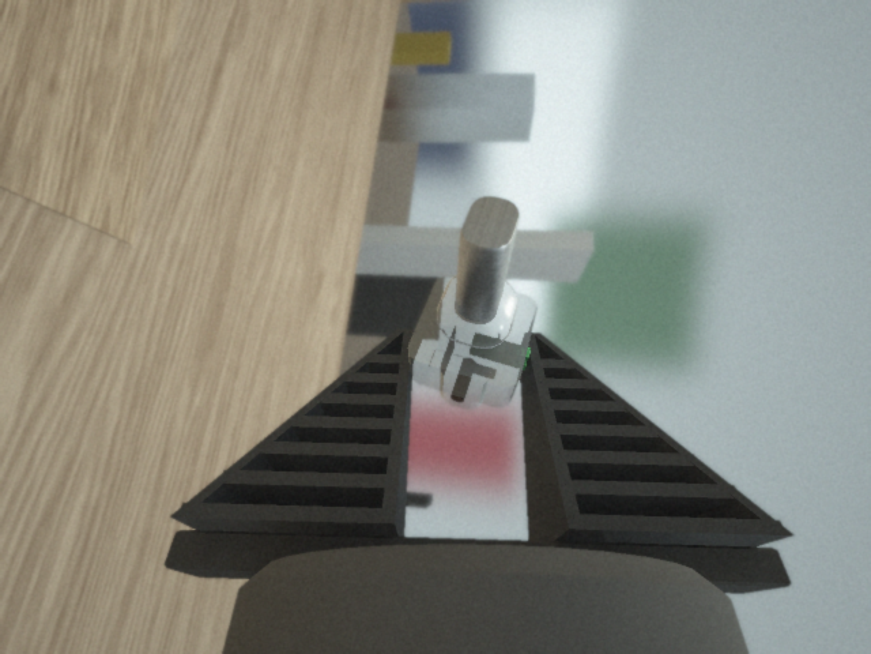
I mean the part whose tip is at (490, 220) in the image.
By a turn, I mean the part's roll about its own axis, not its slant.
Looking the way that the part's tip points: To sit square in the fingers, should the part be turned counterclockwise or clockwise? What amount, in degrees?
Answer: clockwise, 17 deg
